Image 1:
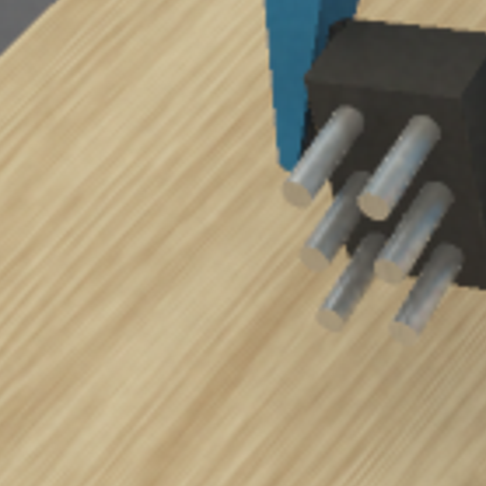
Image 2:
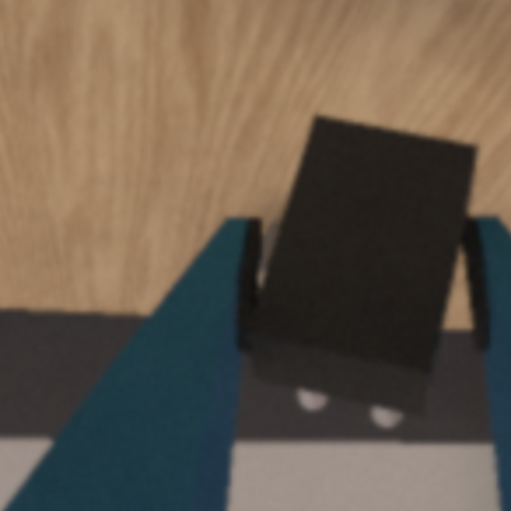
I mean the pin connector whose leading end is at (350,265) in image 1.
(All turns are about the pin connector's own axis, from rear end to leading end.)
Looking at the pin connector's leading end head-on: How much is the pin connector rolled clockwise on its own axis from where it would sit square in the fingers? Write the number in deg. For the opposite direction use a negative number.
-14
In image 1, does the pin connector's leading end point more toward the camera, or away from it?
toward
